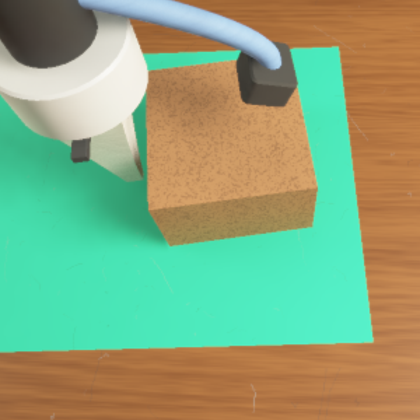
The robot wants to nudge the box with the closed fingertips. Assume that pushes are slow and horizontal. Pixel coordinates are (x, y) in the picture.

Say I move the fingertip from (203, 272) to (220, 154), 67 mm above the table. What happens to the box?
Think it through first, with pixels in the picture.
In the picture, it goes mostly up.
The center of mass is at (230, 150). Projected to the push's height, it's at (226, 128).
The push's line passes through the center of mass.
Pushing up, through the center of mass, slides it with almost no turn.
Answer: It slides along with almost no turn.
